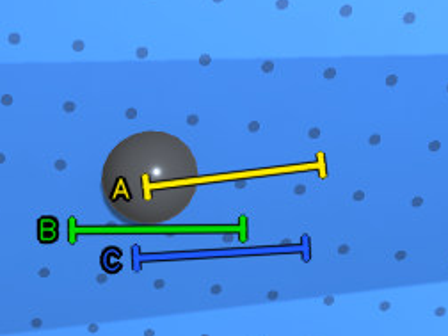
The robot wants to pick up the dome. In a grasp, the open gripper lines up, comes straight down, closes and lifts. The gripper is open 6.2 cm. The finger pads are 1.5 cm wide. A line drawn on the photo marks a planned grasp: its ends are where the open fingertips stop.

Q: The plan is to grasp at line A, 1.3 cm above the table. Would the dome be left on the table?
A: Yes.
